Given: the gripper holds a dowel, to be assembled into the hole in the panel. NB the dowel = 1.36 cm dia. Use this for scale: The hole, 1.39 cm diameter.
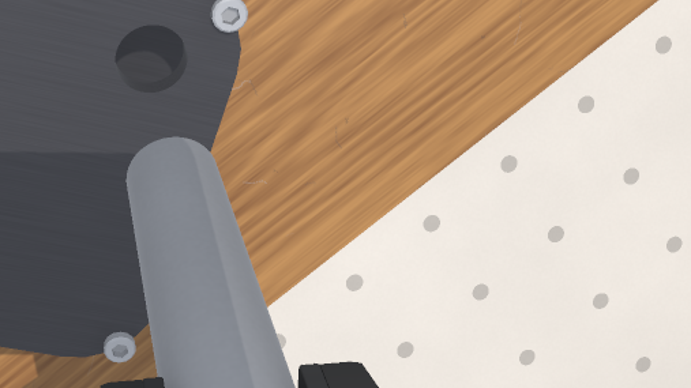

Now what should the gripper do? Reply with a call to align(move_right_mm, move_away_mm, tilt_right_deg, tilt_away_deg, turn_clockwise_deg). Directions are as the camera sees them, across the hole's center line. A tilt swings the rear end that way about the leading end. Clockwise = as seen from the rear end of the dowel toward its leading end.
align(2.2, -2.2, 1, -2, 0)
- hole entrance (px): [151, 59]
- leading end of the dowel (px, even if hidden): [171, 174]
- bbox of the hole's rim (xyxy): [115, 25, 187, 92]
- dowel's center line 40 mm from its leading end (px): [221, 370]
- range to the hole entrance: 16.5 cm
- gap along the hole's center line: 4.0 cm
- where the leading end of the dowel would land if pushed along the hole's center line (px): [143, 72]
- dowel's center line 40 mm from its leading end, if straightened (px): [222, 357]
